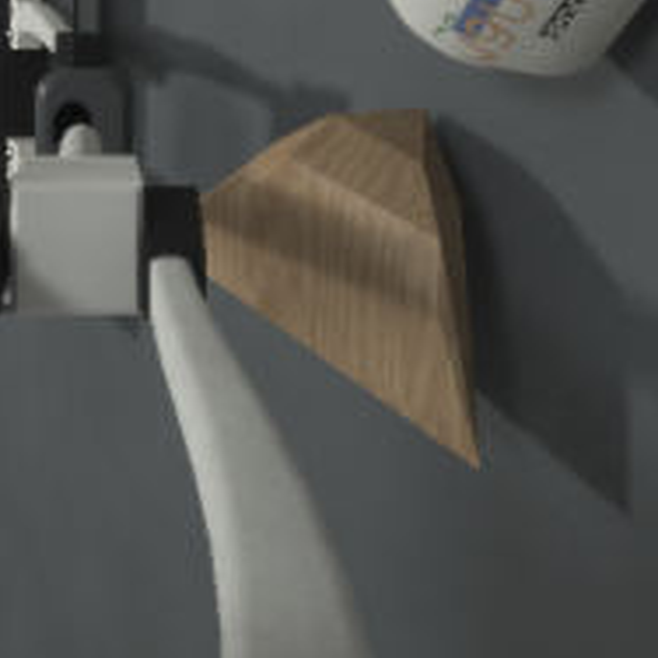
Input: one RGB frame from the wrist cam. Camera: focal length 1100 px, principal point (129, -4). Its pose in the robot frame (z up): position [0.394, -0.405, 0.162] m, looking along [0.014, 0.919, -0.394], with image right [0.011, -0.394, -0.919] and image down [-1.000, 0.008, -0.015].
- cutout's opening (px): (72, 129)
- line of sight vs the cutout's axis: 7 deg

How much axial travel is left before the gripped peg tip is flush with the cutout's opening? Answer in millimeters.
Can't tell exactly from nearly end-on: probably 16 to 45 mm. A side view would settle it.
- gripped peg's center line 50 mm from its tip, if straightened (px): (63, 189)
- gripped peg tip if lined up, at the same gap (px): (63, 143)
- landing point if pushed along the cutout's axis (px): (89, 137)

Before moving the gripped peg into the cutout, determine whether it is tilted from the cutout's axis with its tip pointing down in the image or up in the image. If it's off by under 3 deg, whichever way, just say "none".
none

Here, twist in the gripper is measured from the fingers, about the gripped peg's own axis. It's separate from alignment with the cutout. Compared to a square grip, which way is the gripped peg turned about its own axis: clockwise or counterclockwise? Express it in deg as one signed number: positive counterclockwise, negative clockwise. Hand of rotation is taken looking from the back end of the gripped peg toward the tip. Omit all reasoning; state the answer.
0

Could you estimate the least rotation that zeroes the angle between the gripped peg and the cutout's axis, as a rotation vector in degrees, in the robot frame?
[-3, 0, 1]

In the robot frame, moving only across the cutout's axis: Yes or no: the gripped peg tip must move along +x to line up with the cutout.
yes

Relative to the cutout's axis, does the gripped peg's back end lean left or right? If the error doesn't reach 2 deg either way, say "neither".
right

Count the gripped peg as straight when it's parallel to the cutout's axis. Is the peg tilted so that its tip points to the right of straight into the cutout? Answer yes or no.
no

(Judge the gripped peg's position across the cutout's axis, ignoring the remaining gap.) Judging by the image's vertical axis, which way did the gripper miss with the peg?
Down

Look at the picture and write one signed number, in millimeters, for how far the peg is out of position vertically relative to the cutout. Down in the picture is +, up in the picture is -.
+2.2 mm

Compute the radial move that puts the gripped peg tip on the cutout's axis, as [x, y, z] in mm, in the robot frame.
[2.1, 1.7, 3.7]
